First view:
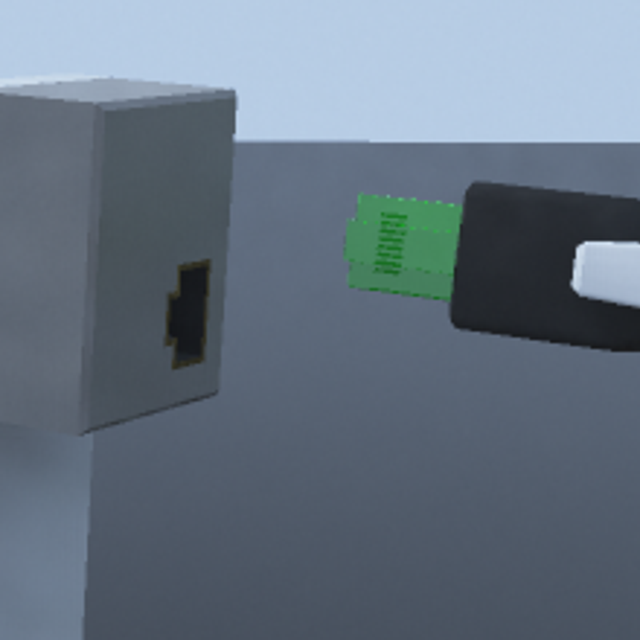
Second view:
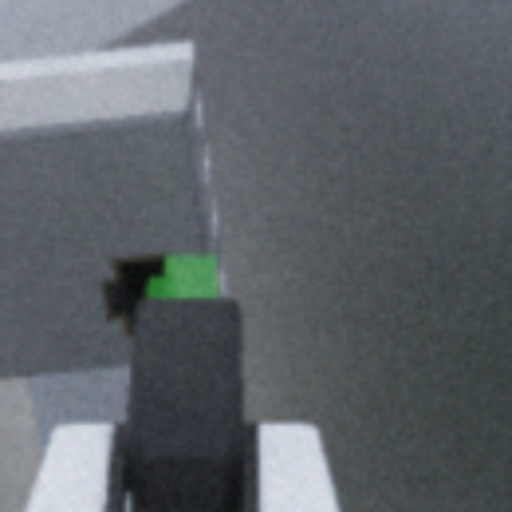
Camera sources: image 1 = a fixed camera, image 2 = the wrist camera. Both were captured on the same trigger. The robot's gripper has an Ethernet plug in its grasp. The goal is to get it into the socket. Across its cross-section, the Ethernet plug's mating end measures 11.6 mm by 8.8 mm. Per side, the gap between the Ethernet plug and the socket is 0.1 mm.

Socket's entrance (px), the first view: [191, 314]
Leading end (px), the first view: [363, 241]
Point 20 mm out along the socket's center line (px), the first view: [333, 335]
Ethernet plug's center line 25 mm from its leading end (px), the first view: [553, 265]
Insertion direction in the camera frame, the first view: [-0.82, -0.14, 0.56]
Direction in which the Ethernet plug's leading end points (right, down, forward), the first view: [-0.82, -0.14, 0.56]
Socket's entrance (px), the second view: [147, 296]
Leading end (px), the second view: [192, 294]
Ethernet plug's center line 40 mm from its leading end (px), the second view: [184, 490]
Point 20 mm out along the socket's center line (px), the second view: [140, 374]
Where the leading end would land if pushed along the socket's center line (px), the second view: [195, 224]
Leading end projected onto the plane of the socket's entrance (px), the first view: [228, 224]

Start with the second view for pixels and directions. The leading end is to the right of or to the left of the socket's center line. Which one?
Right

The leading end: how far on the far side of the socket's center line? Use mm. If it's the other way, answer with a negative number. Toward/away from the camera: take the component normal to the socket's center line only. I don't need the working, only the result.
-12

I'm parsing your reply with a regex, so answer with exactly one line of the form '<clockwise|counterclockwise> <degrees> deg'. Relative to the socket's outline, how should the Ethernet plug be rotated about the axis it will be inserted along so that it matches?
counterclockwise 7 deg

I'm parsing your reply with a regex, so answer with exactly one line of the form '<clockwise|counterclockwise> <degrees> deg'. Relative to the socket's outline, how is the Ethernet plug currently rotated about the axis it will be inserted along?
clockwise 7 deg

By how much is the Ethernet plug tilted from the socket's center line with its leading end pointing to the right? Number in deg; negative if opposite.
0
